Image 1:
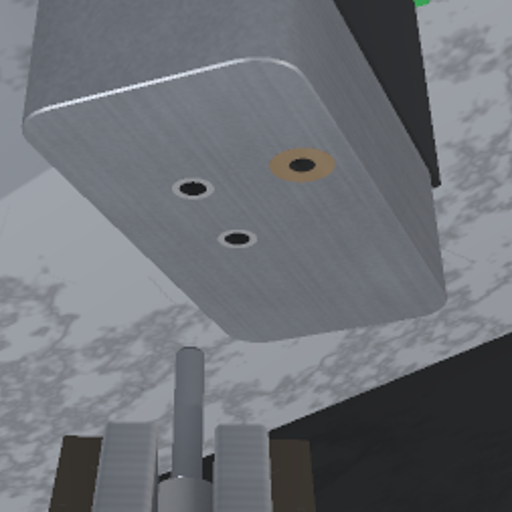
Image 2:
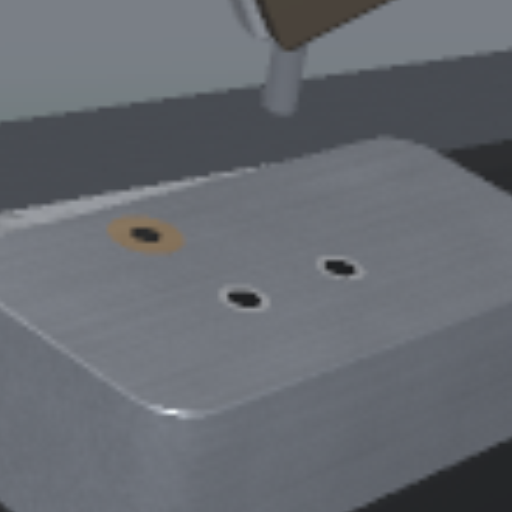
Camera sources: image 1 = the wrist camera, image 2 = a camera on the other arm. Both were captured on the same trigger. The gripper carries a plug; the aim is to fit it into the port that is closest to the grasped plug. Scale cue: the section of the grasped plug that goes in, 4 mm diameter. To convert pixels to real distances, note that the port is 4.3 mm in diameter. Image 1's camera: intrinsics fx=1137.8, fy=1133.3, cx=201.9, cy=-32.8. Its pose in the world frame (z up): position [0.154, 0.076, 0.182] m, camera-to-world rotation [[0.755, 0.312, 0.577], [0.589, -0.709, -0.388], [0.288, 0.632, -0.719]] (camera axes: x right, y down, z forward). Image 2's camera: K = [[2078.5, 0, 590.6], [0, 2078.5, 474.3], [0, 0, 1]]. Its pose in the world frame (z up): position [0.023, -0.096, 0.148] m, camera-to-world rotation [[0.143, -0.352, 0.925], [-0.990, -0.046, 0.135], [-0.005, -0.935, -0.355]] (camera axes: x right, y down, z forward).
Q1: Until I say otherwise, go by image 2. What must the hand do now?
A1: Shift the plug 0.6 mm to the right. Then slide it straight in.
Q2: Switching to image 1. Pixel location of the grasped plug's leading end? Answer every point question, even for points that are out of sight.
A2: [190, 350]
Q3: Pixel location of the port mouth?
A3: [193, 188]
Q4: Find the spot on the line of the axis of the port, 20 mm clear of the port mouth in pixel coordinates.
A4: [191, 312]
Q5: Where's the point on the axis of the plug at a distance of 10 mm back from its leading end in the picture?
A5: [188, 423]
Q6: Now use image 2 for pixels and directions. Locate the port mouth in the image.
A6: [244, 298]
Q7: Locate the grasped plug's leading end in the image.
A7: [277, 110]
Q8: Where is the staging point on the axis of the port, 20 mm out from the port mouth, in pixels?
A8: [273, 155]
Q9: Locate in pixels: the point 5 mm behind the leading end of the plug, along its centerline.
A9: [285, 72]
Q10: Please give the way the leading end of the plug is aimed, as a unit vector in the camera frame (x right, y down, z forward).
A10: [-0.26, 0.81, 0.52]
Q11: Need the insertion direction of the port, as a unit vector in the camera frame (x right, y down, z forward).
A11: [-0.26, 0.82, 0.51]
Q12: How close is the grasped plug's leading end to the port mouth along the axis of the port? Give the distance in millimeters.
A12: 25.9 mm
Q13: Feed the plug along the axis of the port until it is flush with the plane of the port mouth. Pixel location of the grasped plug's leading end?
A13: [239, 299]
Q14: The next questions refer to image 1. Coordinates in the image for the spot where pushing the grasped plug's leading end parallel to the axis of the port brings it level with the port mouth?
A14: [193, 186]
